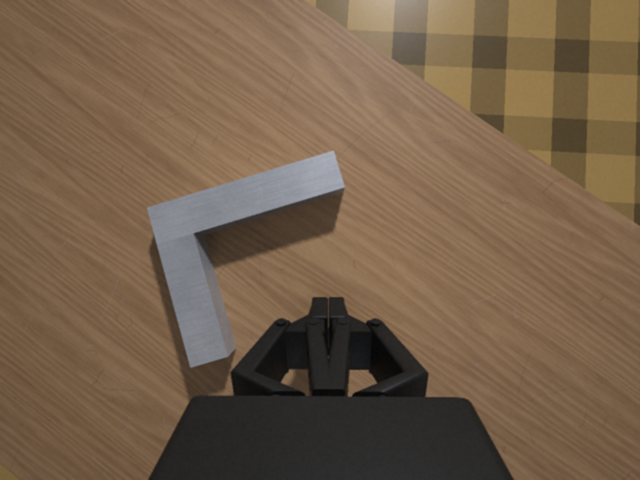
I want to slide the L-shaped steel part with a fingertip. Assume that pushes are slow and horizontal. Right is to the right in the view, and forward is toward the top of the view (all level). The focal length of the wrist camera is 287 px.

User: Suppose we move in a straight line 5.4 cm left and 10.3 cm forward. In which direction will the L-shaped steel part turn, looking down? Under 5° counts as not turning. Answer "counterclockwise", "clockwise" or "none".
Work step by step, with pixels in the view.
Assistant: The push goes from (328, 316) to (234, 135).
In the view, it goes mostly up.
The center of mass is at (228, 237).
The push's line passes right of the center of mass.
Pushing up, right of the center of mass, turns it counterclockwise.
Answer: counterclockwise

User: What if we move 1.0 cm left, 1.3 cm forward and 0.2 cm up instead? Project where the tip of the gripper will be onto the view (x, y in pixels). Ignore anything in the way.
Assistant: (310, 292)

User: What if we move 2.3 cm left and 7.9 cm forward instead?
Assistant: (288, 175)

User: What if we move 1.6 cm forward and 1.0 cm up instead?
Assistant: (328, 290)

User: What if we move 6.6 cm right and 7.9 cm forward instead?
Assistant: (445, 174)
